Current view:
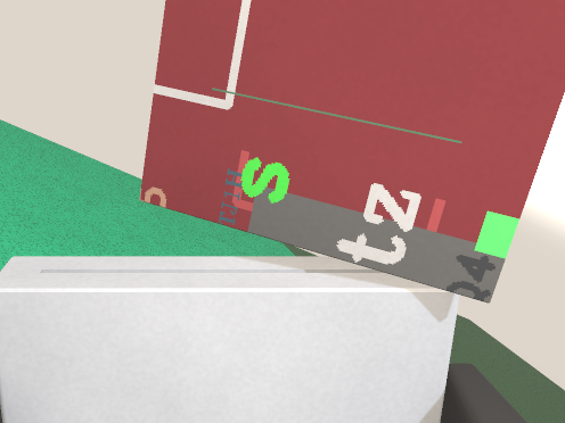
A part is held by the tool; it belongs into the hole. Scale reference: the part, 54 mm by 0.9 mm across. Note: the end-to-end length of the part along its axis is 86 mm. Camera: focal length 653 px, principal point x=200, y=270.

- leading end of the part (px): x=298, y=246
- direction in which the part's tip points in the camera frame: [-0.16, 0.92, 0.36]
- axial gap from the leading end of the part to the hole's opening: 4 mm
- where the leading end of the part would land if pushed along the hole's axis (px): x=296, y=272
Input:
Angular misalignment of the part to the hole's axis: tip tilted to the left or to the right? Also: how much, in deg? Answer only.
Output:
left, 9°
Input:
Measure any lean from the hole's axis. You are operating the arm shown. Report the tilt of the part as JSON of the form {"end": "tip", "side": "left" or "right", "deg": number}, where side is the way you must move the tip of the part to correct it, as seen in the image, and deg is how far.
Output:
{"end": "tip", "side": "right", "deg": 9}
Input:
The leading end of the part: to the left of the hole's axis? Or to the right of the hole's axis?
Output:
right
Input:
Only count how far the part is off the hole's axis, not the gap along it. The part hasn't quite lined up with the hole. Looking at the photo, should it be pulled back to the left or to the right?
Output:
It should be pulled back to the left.
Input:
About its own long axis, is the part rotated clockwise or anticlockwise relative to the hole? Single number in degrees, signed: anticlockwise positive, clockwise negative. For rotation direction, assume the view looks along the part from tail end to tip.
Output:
-25
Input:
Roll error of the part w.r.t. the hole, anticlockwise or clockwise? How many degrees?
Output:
clockwise, 25°
